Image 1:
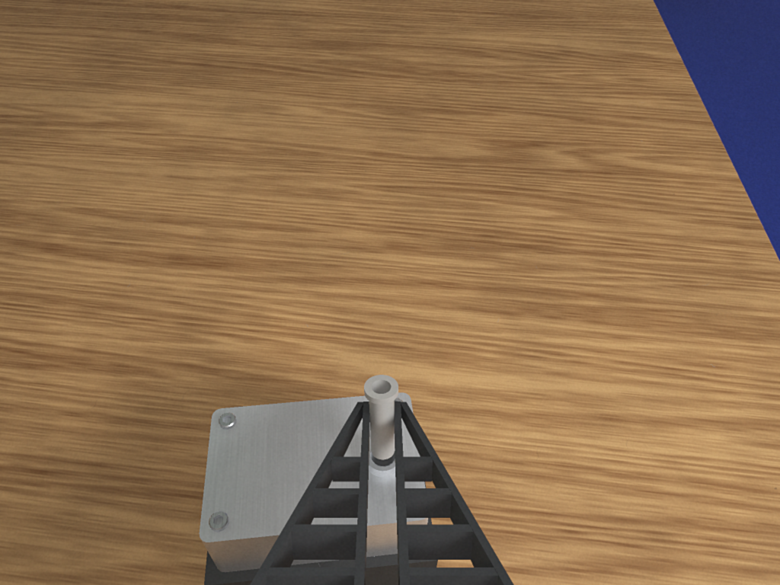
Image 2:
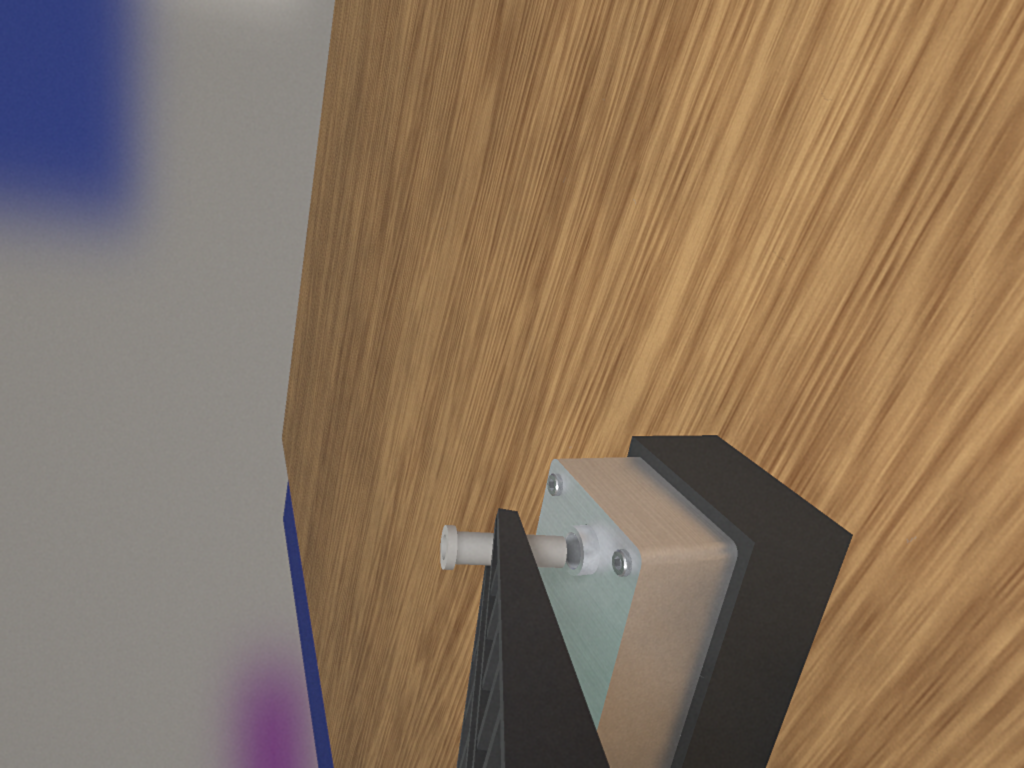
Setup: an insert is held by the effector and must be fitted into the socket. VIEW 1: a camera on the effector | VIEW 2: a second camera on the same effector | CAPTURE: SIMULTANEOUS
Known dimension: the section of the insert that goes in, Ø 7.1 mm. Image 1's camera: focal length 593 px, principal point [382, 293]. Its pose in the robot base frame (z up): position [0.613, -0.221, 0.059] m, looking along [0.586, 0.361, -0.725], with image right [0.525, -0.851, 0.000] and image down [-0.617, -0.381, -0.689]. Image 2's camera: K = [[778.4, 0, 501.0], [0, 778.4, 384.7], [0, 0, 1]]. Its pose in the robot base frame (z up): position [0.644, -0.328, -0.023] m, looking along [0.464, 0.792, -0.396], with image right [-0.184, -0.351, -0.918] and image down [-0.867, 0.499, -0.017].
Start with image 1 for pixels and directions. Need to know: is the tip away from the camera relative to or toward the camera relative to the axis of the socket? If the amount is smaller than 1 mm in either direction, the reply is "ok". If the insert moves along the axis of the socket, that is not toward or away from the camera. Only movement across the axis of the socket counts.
ok
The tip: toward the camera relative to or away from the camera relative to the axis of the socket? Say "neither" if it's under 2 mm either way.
neither
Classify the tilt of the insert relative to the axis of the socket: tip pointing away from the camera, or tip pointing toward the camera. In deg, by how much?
Toward, 10.6 deg
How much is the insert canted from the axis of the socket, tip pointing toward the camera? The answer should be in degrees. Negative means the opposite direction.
10.6
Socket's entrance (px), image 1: [383, 454]
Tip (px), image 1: [382, 450]
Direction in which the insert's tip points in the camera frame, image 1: [0.02, 0.81, 0.59]
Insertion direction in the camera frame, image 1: [0.00, 0.69, 0.73]
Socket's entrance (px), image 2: [571, 550]
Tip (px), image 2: [561, 551]
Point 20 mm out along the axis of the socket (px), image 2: [490, 556]
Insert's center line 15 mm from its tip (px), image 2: [497, 549]
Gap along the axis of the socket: 2.6 mm
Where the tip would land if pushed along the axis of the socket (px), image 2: [571, 551]
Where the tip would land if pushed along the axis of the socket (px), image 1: [382, 454]
